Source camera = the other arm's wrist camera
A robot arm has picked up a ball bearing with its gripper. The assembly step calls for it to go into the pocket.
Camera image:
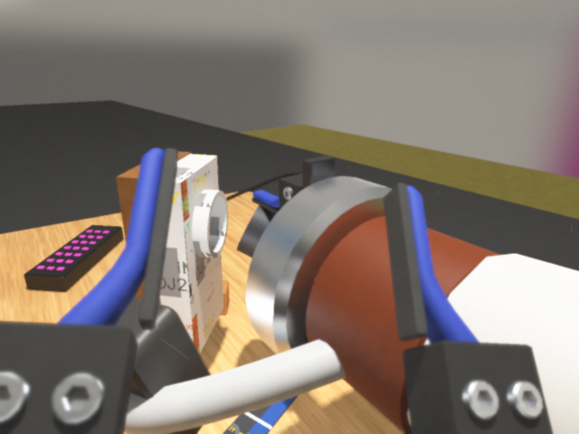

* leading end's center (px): (249, 224)
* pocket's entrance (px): (218, 224)
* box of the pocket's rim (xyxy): [209, 196, 226, 252]
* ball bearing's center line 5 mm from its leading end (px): (258, 229)
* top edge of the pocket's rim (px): (220, 196)
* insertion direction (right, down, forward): [-0.99, -0.08, 0.12]
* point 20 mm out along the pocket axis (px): (255, 227)
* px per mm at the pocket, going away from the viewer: 0.6
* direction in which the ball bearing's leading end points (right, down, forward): [-0.89, -0.46, -0.02]
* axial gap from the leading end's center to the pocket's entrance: 18 mm
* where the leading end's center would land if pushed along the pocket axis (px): (215, 222)
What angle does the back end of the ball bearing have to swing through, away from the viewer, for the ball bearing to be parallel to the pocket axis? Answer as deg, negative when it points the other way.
-9
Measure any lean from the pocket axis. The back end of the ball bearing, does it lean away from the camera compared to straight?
Yes
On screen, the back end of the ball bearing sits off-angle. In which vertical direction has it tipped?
Down
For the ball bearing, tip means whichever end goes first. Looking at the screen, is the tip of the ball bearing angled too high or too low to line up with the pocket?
Too high
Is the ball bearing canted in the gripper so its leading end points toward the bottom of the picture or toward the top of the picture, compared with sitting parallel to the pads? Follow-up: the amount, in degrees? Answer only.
27° up
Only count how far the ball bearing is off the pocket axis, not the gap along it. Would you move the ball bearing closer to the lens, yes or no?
No
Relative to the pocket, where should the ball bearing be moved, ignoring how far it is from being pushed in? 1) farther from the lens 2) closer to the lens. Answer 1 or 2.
1
